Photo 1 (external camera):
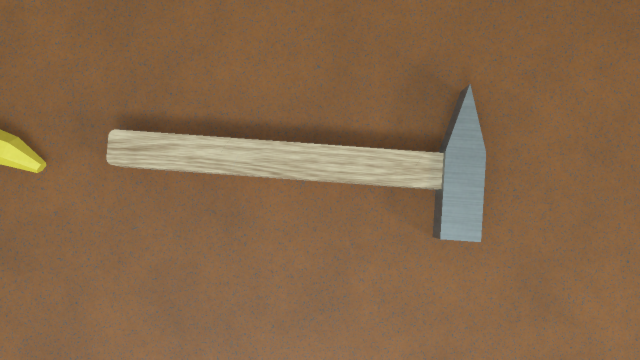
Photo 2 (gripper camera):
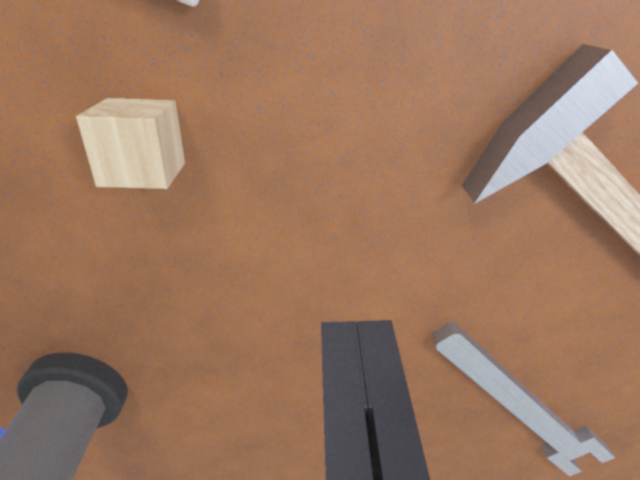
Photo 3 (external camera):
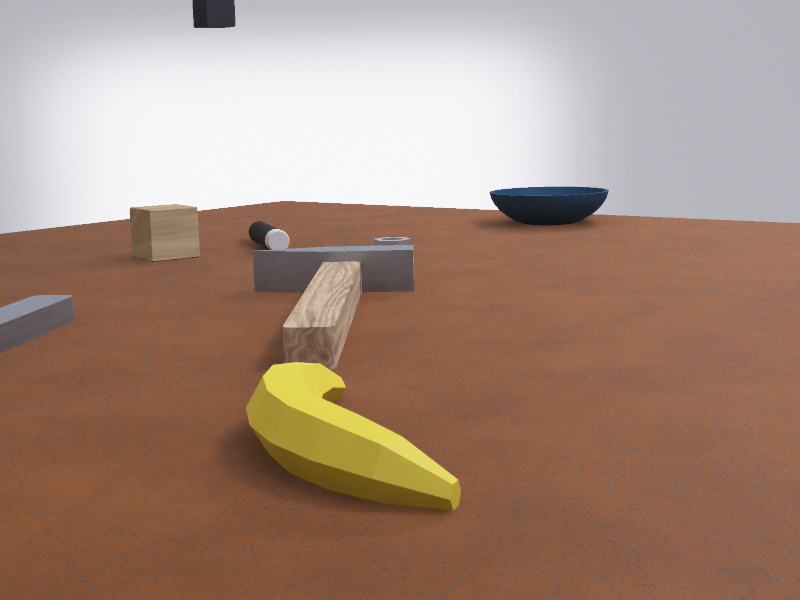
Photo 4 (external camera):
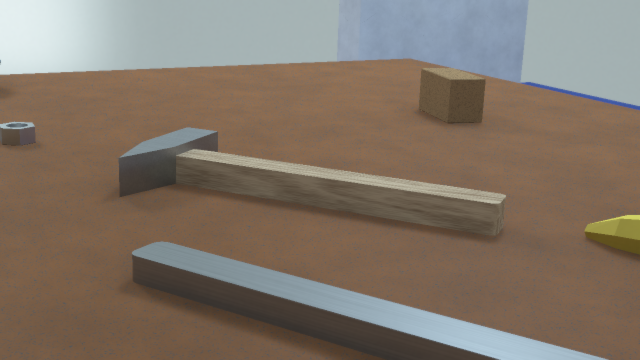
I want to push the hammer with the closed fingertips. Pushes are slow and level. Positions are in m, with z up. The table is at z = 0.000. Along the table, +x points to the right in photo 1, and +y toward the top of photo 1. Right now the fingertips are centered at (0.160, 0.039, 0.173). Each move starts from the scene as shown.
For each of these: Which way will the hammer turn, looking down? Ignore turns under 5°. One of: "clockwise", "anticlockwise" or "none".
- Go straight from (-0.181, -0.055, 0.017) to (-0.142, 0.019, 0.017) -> clockwise
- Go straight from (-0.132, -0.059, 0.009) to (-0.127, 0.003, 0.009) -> clockwise
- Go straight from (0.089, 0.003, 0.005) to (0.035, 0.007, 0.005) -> anticlockwise
